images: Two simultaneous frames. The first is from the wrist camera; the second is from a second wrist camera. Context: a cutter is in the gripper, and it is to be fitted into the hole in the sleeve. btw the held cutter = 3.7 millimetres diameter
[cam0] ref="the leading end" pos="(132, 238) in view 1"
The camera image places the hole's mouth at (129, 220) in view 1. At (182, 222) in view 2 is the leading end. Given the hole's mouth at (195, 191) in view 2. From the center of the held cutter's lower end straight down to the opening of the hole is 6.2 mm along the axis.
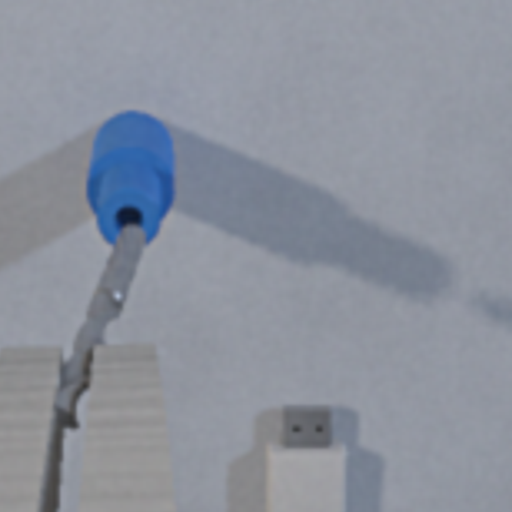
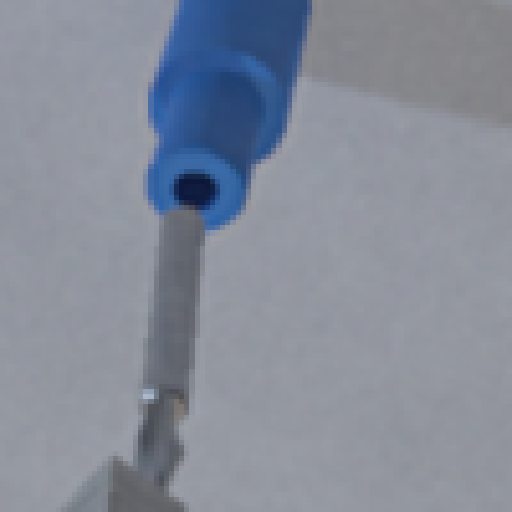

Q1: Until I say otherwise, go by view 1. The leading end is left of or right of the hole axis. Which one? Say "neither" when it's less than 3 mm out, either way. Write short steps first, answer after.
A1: Leading end at (132, 238), hole at (129, 220)
Gap along the axis ≈ 6.2 mm
Pushed straight in, it lands at (133, 223)
Its miss has a component of 4.6 px right
Scale that way ≈ 7.54 px/mm
Offset = 4.6 / 7.54 = 0.6 mm
Answer: neither

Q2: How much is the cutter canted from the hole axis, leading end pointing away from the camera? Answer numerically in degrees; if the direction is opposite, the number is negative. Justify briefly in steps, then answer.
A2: Leading end at (132, 238)
50 mm back along its center line: (66, 408)
If it were straight, that would be at (124, 407)
The difference has a component of 5.6 px farther from the camera
At about 9.73 px/mm, that's 5.6 / 9.73 = 0.6 mm
Its back end leans asin(0.6 / 50) = 1° that way, so its leading end points closer to the camera
Answer: -1

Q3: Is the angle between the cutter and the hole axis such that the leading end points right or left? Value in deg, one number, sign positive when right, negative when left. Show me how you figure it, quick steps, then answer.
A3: Leading end at (132, 238)
50 mm back along its center line: (66, 408)
If it were straight, that would be at (124, 407)
The difference has a component of 58.2 px left
At about 10.58 px/mm, that's 58.2 / 10.58 = 5.5 mm
Its back end leans asin(5.5 / 50) = 6° that way, so its leading end points right
Answer: 6
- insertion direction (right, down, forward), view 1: [-0.01, -0.28, 0.96]
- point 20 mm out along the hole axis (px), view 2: (158, 325)
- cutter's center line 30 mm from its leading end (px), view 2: (158, 472)
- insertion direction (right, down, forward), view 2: [0.10, -0.53, 0.84]
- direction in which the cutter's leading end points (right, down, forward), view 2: [0.01, -0.60, 0.80]
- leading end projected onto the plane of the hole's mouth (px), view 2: (193, 184)
